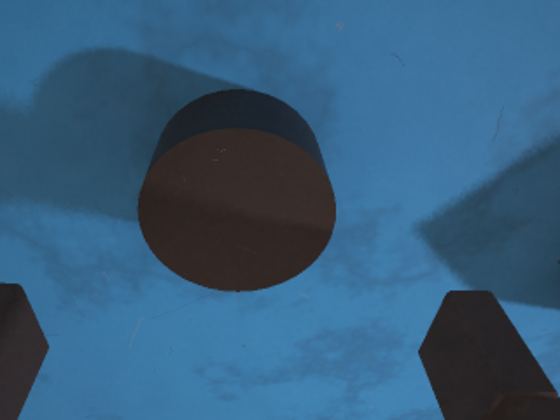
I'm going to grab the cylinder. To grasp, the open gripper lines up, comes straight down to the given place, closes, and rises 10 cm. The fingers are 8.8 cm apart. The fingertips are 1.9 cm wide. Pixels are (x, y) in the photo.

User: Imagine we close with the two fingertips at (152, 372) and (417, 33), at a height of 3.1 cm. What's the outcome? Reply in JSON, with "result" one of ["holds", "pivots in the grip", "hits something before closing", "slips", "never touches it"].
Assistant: {"result": "never touches it"}
